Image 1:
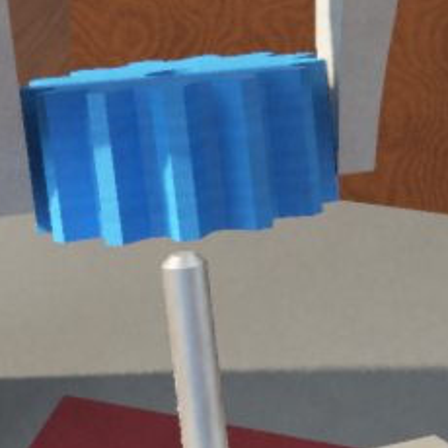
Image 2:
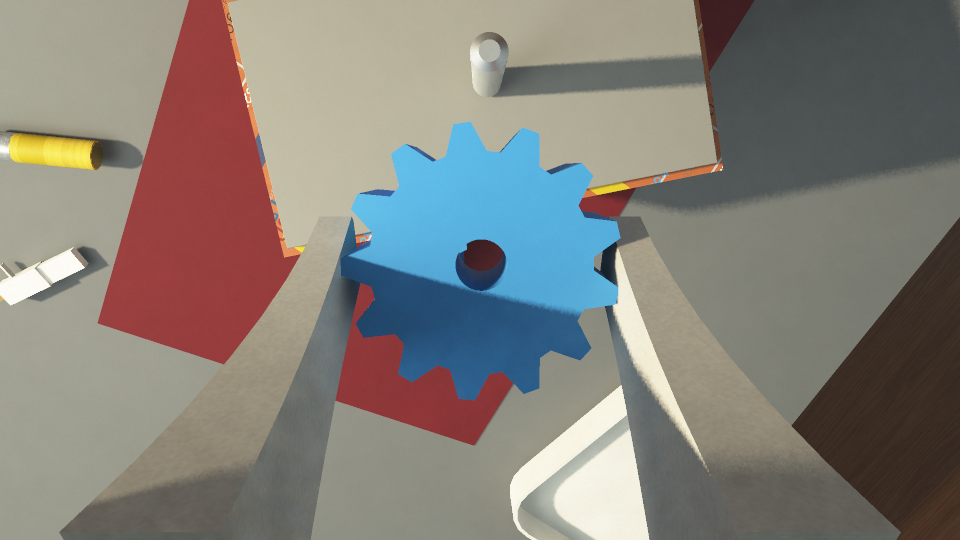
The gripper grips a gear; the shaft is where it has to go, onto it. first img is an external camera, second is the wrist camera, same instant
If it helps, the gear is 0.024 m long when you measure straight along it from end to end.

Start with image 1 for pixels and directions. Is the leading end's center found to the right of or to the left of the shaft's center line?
right
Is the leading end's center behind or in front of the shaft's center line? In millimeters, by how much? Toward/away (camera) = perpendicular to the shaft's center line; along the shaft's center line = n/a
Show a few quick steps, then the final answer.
Leading end at (189, 212), shaft at (182, 253)
Gap along the axis ≈ 15.8 mm
Pushed straight on, it lands at (199, 302)
Its miss has a component of 49.7 px toward the viewer
Scale that way ≈ 1.13 px/mm
Offset = 49.7 / 1.13 = 44.0 mm
=> 44.0 mm in front
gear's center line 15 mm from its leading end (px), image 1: (179, 125)
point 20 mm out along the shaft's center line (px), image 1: (171, 153)
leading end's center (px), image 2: (481, 249)
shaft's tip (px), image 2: (489, 50)
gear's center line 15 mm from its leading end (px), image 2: (481, 258)
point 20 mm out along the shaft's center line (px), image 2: (490, 34)
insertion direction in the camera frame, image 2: [0.00, -0.15, 0.99]
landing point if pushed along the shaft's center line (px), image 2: (481, 241)
